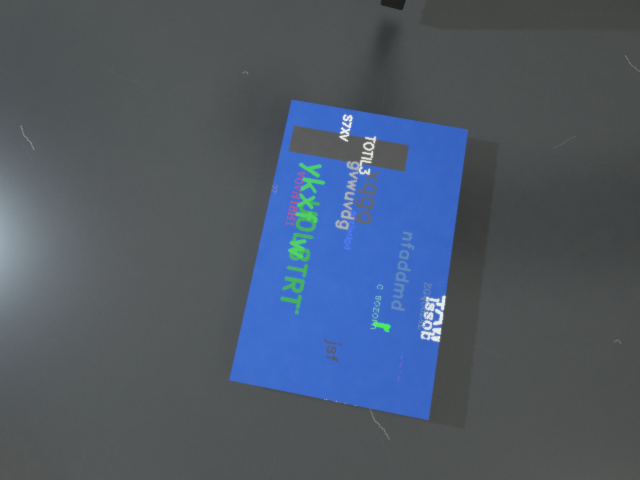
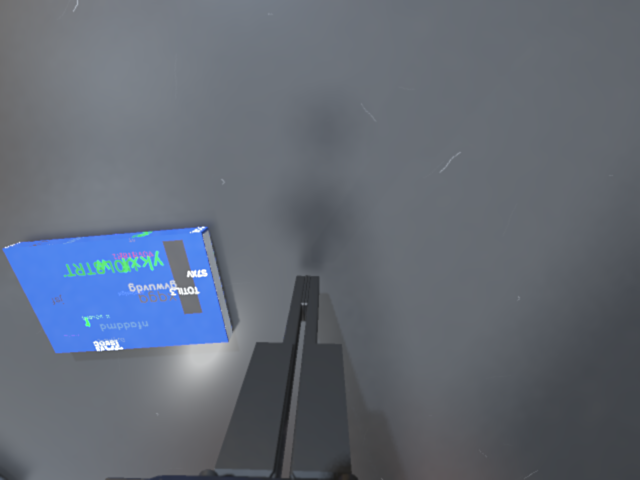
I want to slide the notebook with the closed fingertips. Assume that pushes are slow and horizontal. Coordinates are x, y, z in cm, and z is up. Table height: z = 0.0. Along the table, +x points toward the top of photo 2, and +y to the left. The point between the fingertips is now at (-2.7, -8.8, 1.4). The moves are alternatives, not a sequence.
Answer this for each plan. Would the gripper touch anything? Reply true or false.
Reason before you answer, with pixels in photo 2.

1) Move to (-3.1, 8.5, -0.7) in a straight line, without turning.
Path of the gripper's tip: (307, 282) to (78, 272)
Height above the table: 1.4 cm to -0.7 cm
After 5.7 cm, a finger hits the notebook at (214, 288).
Answer: true

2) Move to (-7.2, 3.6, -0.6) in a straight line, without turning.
Path of the gripper's tip: (307, 282) to (152, 320)
Height above the table: 1.4 cm to -0.6 cm
After 6.0 cm, a finger hits the notebook at (219, 312).
Answer: true

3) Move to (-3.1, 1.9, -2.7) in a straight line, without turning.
Path of the gripper's tip: (307, 282) to (177, 261)
Height above the table: 1.4 cm to -2.7 cm
After 3.9 cm, a finger hits the table at (260, 281).
Answer: true
